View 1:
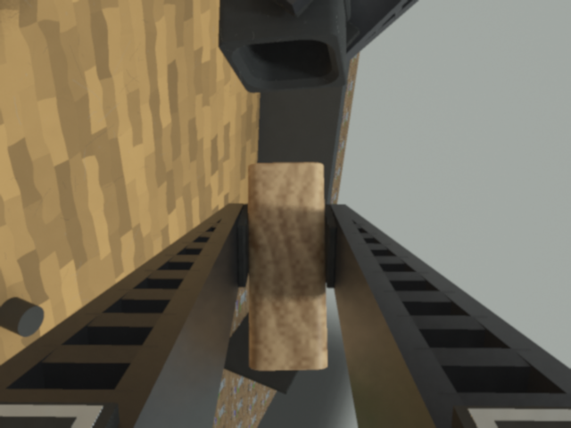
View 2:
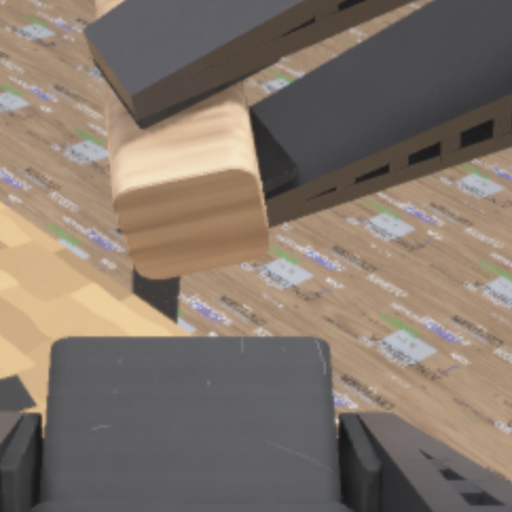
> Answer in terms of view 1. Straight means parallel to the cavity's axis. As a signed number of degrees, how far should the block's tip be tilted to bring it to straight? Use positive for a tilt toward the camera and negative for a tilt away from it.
-6°

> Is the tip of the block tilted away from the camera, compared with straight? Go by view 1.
No

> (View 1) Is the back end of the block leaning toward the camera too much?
No
